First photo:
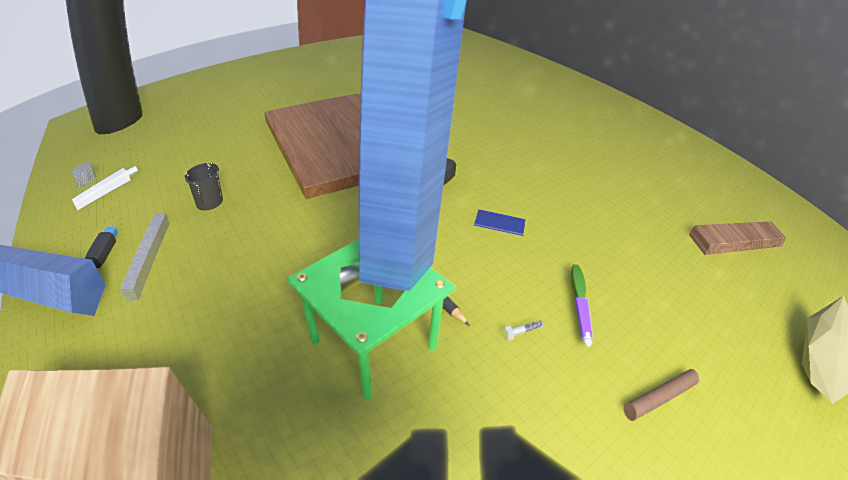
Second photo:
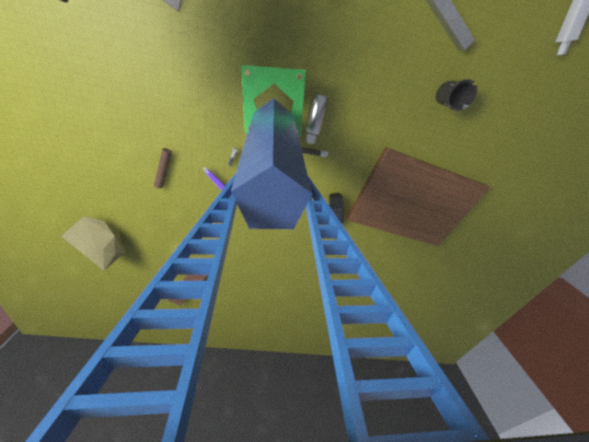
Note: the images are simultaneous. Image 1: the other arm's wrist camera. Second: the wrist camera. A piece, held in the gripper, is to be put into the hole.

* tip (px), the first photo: (392, 264)
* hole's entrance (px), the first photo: (374, 278)
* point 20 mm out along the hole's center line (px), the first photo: (373, 247)
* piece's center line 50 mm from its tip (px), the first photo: (398, 175)
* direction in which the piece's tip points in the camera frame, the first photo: [-0.09, 0.80, 0.59]
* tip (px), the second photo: (273, 120)
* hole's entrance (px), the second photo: (273, 107)
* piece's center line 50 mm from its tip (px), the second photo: (273, 137)
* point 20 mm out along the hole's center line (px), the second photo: (273, 111)
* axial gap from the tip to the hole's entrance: 1.8 mm
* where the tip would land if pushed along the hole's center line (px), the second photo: (273, 120)
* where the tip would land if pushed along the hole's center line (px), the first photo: (392, 267)
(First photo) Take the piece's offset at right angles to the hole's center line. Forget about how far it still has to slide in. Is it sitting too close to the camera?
No
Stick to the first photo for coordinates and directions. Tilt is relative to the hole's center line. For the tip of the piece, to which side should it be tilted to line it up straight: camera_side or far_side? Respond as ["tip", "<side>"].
["tip", "far_side"]
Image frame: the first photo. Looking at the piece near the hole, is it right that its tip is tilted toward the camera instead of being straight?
Yes
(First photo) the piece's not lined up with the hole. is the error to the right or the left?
to the right
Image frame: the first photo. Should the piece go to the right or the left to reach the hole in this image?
The left
